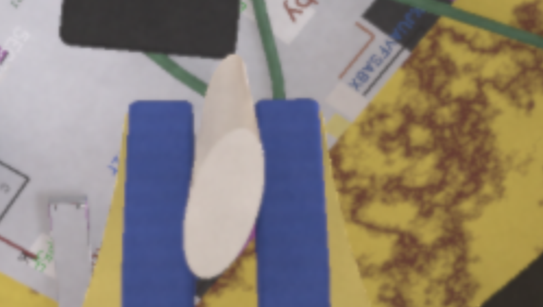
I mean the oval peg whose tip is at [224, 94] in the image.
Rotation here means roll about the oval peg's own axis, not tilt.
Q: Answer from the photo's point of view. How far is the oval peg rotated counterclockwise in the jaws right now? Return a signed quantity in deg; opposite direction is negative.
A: -17
